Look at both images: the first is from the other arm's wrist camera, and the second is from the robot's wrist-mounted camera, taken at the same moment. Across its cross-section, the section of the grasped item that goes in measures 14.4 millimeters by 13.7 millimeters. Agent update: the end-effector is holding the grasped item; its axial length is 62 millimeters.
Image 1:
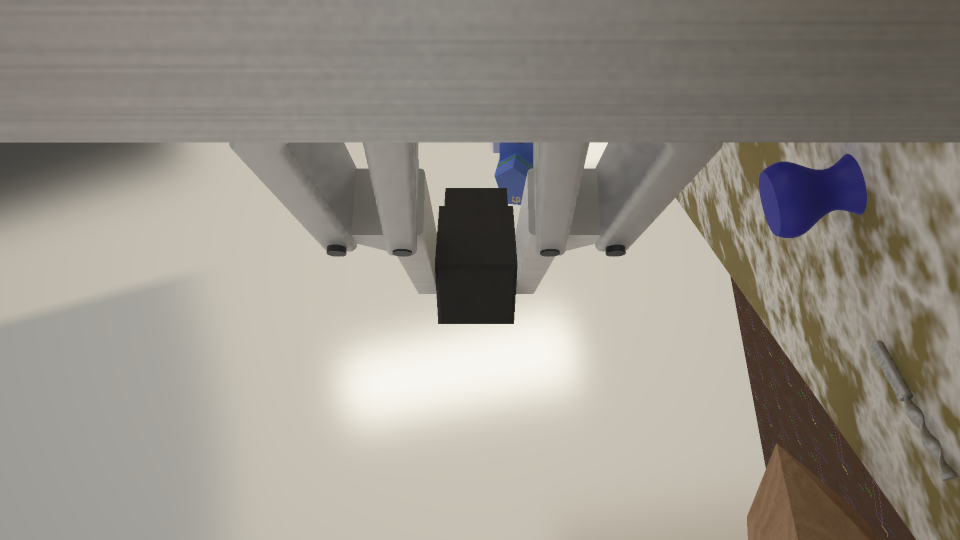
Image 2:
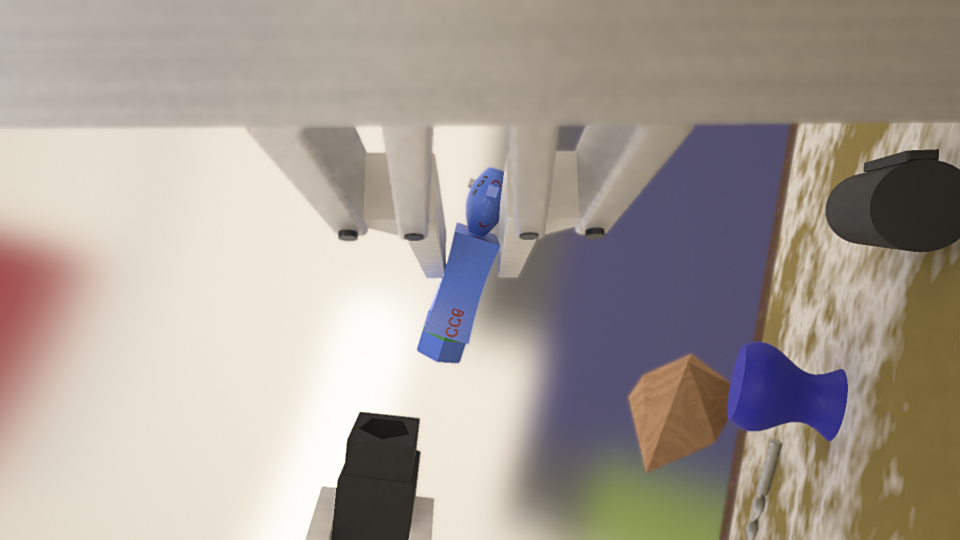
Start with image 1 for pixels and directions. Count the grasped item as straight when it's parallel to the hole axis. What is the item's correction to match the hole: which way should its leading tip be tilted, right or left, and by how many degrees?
Right, 10 degrees
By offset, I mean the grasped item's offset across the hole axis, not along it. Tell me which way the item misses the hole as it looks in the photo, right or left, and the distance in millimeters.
Right, 13.7 millimeters
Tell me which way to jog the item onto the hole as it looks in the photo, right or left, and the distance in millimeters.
Left, 13.7 millimeters
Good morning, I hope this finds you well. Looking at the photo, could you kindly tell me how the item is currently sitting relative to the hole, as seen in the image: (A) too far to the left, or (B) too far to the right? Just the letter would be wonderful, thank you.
B
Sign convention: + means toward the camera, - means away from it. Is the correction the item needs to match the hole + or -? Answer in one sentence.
The correction is +.
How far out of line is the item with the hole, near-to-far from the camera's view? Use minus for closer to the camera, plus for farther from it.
+4.6 mm
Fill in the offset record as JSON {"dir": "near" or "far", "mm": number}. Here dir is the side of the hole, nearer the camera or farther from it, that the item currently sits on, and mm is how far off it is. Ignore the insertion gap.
{"dir": "far", "mm": 4.6}
